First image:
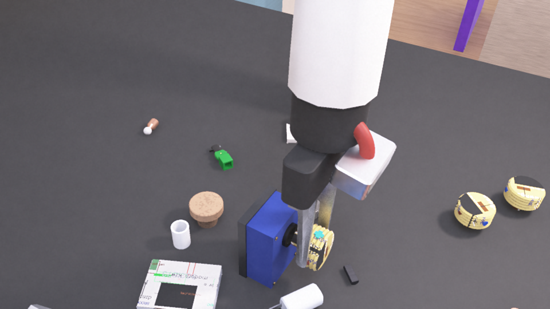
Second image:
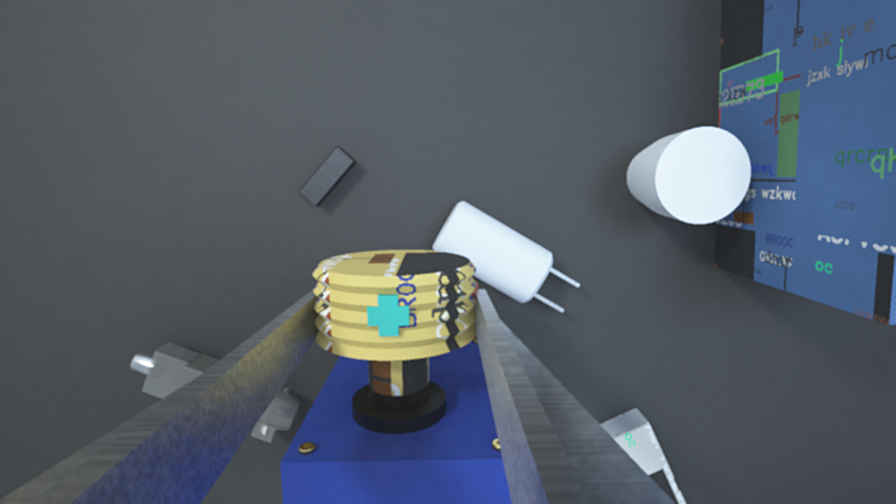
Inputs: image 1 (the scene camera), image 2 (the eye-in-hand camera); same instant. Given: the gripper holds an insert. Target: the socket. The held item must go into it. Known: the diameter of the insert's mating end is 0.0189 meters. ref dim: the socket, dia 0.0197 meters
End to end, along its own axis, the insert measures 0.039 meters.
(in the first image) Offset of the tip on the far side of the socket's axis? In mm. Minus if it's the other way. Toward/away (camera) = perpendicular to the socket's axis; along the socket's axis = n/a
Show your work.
The first image: tip at (294, 237), socket at (291, 235)
The second image: tip at (399, 383), socket at (399, 396)
Let g be the gap along the axis, d the offset away from the first image's camera, and s the offset downward in the first image
s ≈ 0.0 mm
In the first image it looks 4.3 mm out along the axis: 0.96 g + 0.28 d = 4.3
In the second image it looks 0.0 mm across the axis (right is positive): -0.52 d + 0.85 s = 0.0
Solving: g = 4.5 mm, d = 0.0 mm
=> 0.0

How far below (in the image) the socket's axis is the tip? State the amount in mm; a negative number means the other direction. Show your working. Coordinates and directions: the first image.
Tip at (294, 237), socket at (291, 235)
Gap along the axis ≈ 4.5 mm
Pushed straight in, it lands at (291, 235)
Its miss has a component of 0.0 px down in the image
Scale that way ≈ 0.86 px/mm
Offset = 0.0 / 0.86 = 0.0 mm
=> 0.0
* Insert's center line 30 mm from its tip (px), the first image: (317, 248)
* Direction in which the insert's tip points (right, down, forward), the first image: [-0.86, -0.36, 0.37]
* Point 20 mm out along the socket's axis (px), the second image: (397, 336)
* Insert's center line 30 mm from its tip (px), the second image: (396, 290)
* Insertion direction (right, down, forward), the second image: [0.01, 0.99, 0.16]
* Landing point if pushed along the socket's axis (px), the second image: (399, 396)
